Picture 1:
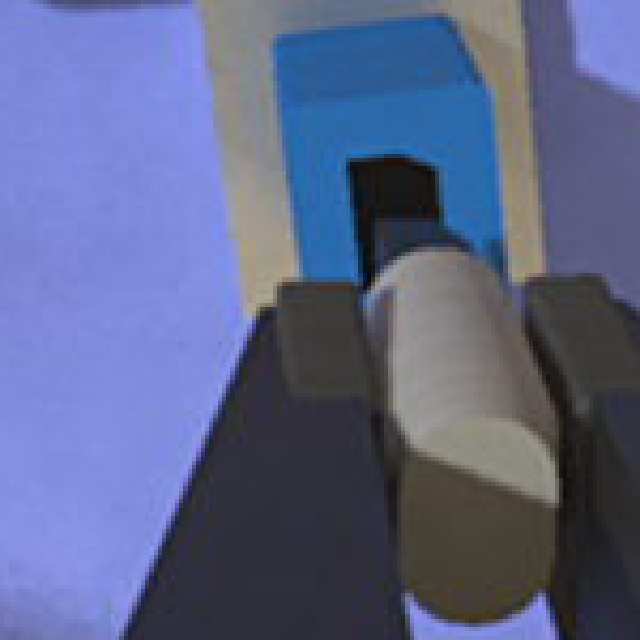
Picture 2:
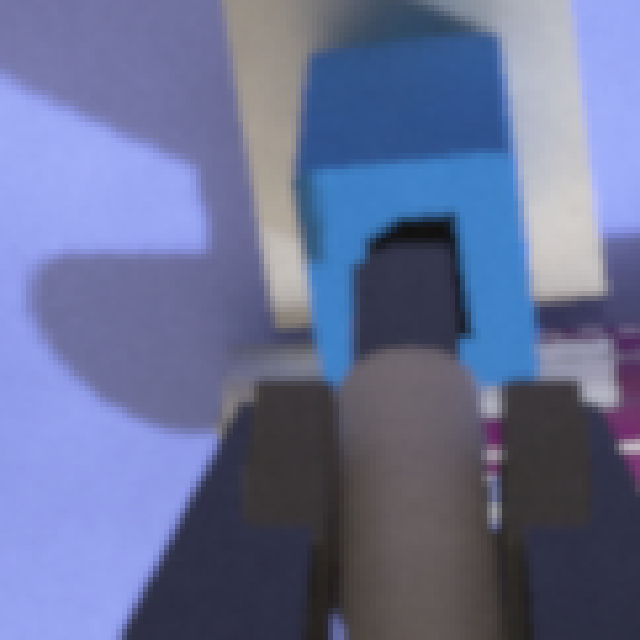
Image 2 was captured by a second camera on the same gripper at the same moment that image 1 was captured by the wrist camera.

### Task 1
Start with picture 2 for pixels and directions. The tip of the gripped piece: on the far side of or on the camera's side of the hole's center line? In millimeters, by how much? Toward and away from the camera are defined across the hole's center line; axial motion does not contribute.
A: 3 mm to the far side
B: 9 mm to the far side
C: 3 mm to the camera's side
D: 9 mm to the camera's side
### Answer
C
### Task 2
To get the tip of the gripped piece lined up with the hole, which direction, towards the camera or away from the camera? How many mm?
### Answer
Away, 3 mm
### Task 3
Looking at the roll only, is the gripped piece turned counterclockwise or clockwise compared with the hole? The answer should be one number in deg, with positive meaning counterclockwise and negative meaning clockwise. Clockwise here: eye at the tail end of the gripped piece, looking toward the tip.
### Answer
-7.1
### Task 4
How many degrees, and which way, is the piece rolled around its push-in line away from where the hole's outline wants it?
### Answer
7.1° clockwise.
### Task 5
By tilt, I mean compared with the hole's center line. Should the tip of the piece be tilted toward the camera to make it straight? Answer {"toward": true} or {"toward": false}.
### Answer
{"toward": false}
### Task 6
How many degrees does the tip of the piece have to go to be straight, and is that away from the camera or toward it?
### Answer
6.3°, away from the camera
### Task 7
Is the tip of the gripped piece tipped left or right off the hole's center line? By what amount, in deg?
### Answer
Left, 2.4 degrees
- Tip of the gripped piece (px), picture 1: (424, 291)
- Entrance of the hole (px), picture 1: (398, 221)
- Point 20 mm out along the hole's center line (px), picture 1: (419, 298)
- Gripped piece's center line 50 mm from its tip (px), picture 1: (470, 493)
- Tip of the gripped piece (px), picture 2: (400, 306)
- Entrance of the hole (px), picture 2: (417, 280)
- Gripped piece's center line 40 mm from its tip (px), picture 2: (419, 598)
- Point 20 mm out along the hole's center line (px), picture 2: (417, 387)
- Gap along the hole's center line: 11 mm
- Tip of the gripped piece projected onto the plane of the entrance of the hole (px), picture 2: (401, 252)
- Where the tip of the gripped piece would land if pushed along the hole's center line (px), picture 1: (413, 251)
